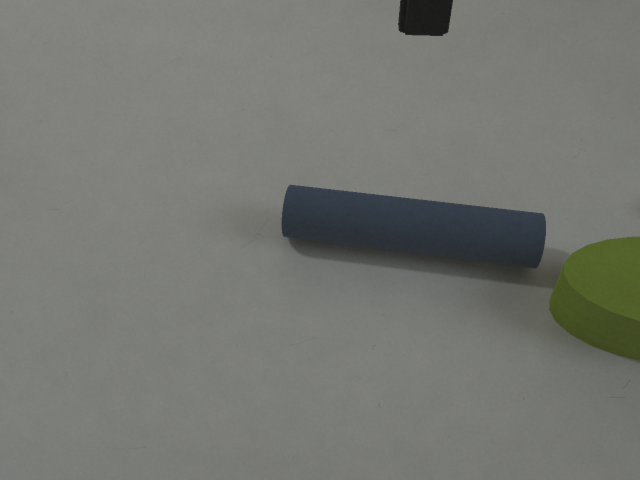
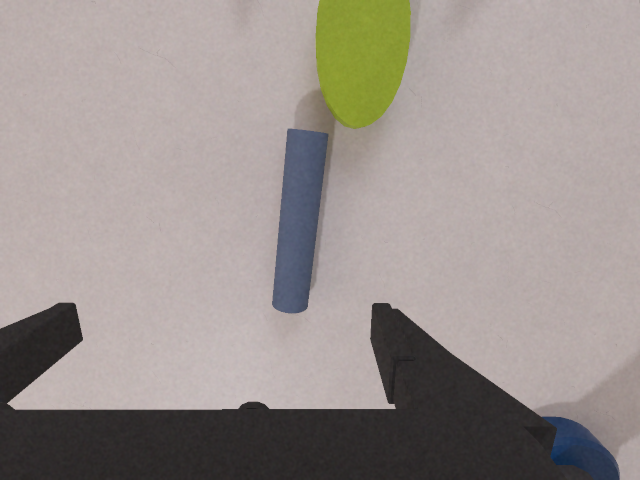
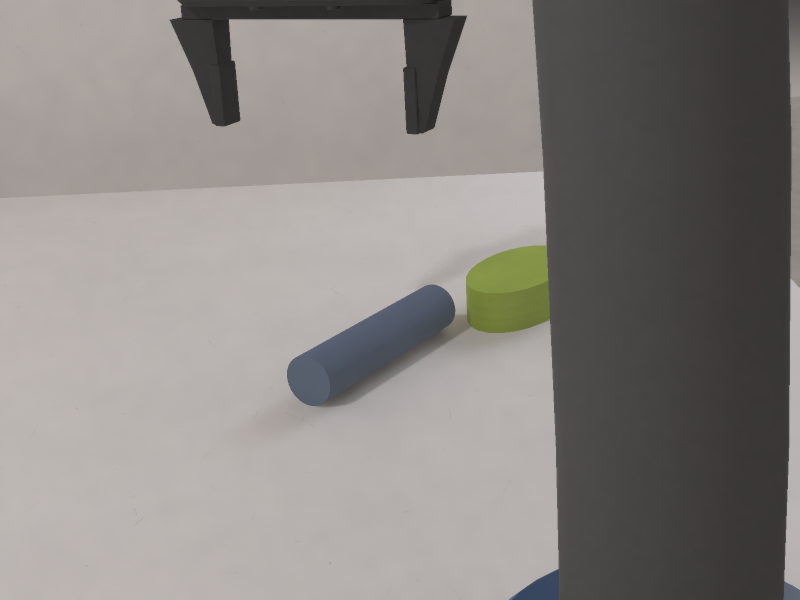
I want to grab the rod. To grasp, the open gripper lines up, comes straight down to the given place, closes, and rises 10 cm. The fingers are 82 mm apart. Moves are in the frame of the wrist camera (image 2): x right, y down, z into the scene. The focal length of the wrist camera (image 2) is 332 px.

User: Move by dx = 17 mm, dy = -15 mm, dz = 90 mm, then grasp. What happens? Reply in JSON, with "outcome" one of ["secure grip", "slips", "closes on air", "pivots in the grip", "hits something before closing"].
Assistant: {"outcome": "secure grip"}

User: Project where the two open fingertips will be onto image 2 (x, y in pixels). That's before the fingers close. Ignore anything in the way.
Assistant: (229, 253) and (377, 254)

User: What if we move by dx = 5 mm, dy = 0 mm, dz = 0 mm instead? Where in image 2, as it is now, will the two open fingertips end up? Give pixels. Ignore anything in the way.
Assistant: (99, 321) and (389, 321)
